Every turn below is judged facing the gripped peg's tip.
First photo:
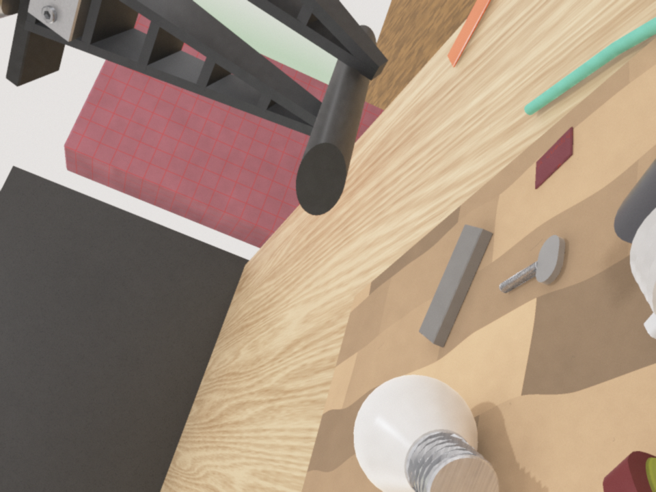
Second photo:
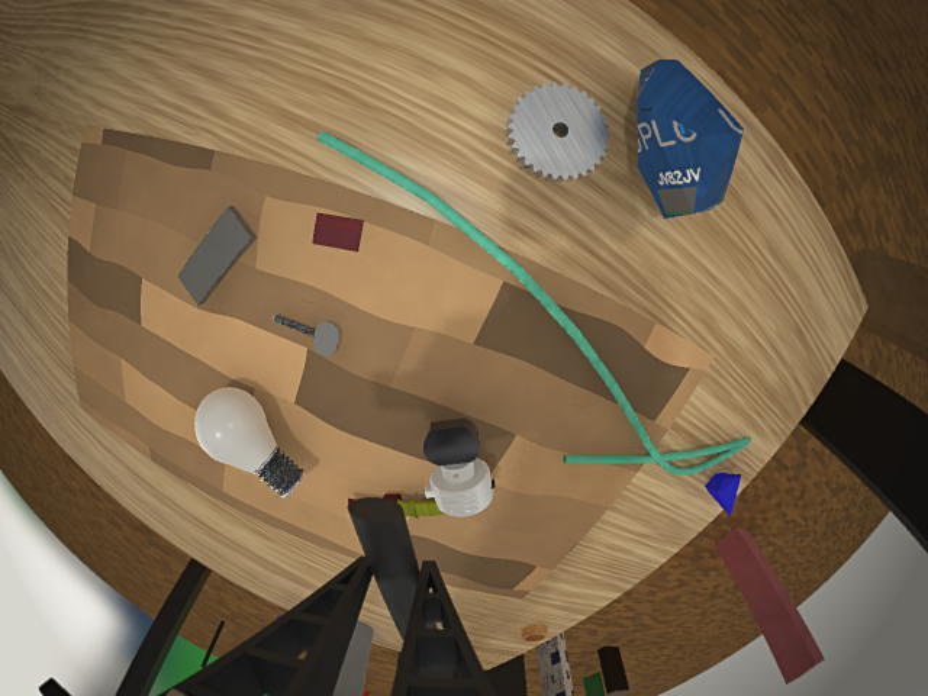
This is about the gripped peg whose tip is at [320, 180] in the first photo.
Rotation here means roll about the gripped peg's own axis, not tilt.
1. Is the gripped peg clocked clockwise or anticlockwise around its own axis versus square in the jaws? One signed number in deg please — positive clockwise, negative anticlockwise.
-13
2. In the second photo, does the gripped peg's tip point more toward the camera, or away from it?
Away
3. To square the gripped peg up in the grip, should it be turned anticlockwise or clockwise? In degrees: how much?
Clockwise, 13°
